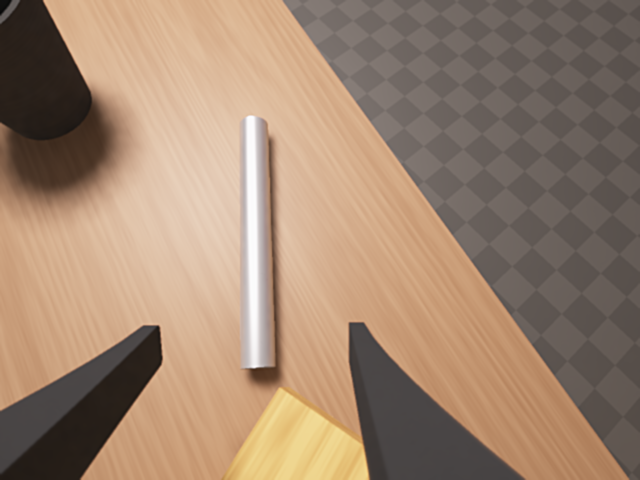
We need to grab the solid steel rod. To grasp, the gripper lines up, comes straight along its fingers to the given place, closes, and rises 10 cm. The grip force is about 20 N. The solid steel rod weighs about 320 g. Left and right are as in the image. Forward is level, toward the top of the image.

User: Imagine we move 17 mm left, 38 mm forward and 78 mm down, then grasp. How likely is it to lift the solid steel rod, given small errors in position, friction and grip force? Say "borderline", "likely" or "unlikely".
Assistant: likely

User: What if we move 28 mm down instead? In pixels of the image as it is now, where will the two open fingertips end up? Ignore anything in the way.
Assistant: (185, 349) and (343, 347)

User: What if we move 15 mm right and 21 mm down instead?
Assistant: (218, 348) and (382, 345)
